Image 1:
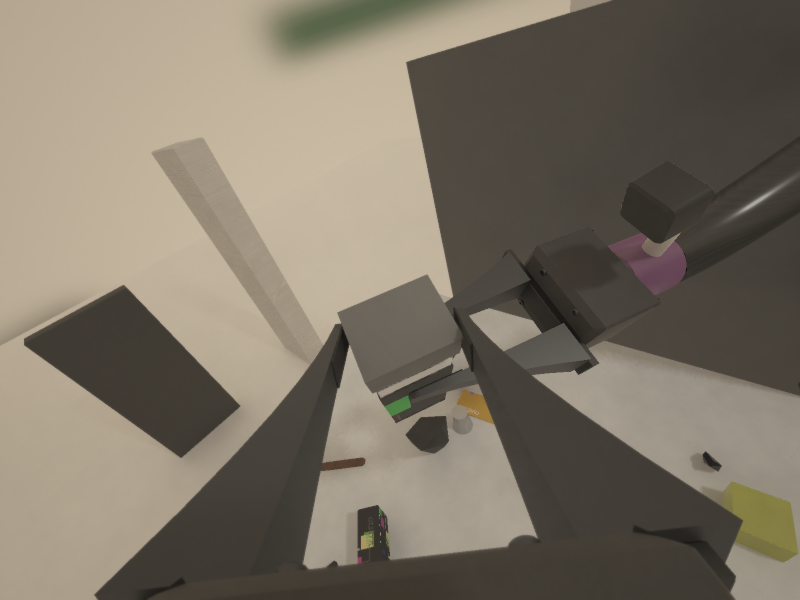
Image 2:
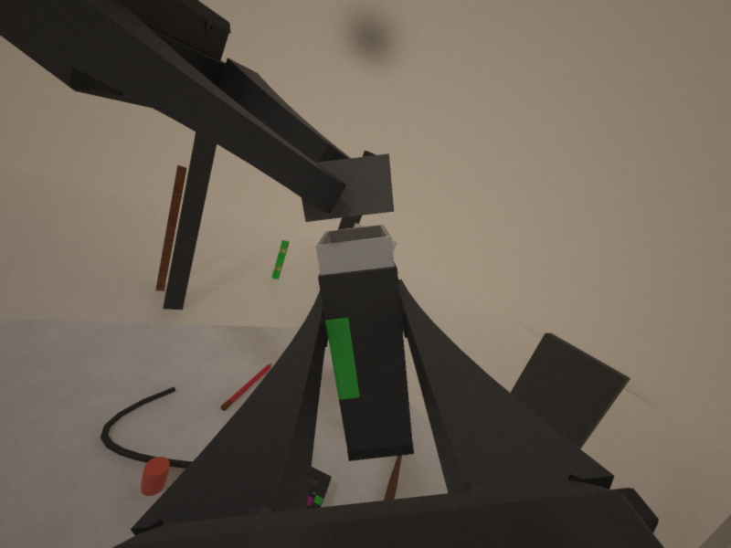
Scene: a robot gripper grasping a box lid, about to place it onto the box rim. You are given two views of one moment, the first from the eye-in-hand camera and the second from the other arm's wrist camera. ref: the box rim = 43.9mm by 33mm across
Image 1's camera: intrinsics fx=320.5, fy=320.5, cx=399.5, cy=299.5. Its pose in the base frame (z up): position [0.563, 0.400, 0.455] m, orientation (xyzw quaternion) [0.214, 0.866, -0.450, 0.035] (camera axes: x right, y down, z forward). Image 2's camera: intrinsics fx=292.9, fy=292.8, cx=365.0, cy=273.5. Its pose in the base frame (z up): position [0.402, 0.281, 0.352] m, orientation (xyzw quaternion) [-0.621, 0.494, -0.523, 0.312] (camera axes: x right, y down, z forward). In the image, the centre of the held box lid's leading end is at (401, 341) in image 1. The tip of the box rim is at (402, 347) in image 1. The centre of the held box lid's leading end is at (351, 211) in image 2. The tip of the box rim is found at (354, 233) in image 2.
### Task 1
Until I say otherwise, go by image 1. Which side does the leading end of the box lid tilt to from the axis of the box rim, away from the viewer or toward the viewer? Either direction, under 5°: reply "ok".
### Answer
ok
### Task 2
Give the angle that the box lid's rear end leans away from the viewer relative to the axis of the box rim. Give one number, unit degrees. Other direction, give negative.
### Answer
0.0
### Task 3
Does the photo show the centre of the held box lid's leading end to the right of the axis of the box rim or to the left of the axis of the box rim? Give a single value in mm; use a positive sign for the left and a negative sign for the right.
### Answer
-0.1
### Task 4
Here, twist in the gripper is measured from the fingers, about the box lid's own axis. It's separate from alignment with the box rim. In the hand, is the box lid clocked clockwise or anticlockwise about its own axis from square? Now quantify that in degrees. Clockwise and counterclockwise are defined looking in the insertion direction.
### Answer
anticlockwise, 18.0°
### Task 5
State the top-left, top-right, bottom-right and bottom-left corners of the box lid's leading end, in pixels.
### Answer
(347, 330), (427, 295), (459, 353), (372, 393)
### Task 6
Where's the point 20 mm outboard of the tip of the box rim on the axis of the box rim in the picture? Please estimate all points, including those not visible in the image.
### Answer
(400, 334)
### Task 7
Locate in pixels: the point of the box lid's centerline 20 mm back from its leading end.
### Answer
(398, 326)
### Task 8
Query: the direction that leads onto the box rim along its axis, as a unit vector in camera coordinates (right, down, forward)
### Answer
[0.07, 0.46, 0.89]
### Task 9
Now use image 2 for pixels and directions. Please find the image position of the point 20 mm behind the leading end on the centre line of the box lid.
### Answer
(345, 169)
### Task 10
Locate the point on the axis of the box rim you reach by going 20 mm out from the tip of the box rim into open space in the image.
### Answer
(349, 192)
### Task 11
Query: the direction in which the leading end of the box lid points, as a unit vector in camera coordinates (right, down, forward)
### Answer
[0.12, 0.95, 0.29]
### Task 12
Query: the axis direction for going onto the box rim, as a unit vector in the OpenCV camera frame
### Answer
[0.12, 0.95, 0.29]
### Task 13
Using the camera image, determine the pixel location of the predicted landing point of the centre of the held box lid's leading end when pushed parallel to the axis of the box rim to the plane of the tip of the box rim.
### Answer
(353, 233)
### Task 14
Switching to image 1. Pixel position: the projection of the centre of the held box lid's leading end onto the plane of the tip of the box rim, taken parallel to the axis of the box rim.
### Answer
(403, 348)
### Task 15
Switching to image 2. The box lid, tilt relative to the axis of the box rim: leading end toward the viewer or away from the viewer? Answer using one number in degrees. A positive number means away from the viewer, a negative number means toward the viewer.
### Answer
+0.1
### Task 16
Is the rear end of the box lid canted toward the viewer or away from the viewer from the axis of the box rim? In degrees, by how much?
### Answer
toward, 0.1°
